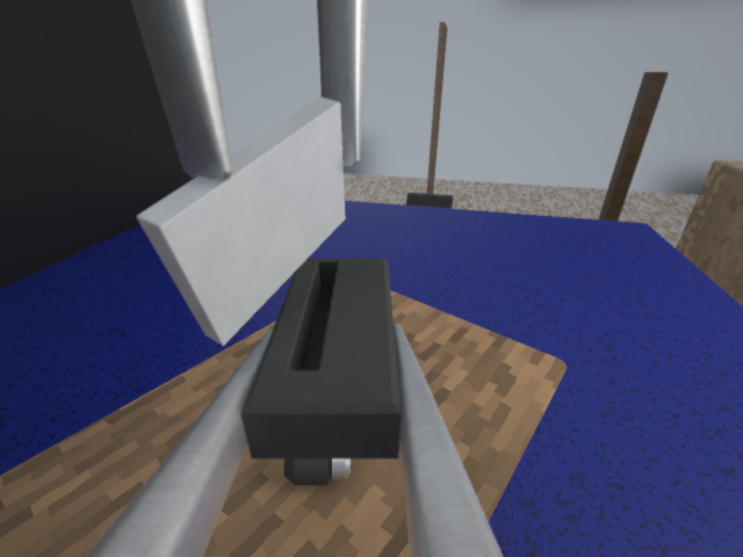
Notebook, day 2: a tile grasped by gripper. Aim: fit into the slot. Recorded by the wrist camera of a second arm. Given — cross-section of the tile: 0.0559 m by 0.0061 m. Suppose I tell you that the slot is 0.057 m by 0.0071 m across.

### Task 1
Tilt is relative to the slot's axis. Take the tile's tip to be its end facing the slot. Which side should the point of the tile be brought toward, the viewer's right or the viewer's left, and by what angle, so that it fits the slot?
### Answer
The viewer's left, 3.0°

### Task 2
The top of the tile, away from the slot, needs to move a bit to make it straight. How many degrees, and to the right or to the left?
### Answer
3.0° to the right

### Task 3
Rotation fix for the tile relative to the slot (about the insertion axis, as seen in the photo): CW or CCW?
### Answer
CCW

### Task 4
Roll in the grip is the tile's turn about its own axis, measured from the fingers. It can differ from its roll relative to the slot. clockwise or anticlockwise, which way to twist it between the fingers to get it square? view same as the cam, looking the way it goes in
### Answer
clockwise

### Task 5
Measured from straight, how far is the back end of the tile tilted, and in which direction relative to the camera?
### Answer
19.9°, toward the camera

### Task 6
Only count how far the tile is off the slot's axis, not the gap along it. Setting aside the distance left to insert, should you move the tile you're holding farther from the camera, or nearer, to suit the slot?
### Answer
Nearer

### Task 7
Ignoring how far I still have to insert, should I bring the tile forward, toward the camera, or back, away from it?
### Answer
I should bring it forward.

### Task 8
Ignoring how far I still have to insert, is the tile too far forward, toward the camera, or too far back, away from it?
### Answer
It's too far back.

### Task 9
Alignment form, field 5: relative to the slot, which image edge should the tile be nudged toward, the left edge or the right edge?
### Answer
Right edge

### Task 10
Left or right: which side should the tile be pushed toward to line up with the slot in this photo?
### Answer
right

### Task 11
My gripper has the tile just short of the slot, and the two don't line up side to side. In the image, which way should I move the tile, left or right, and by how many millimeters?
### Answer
Right, 9 mm
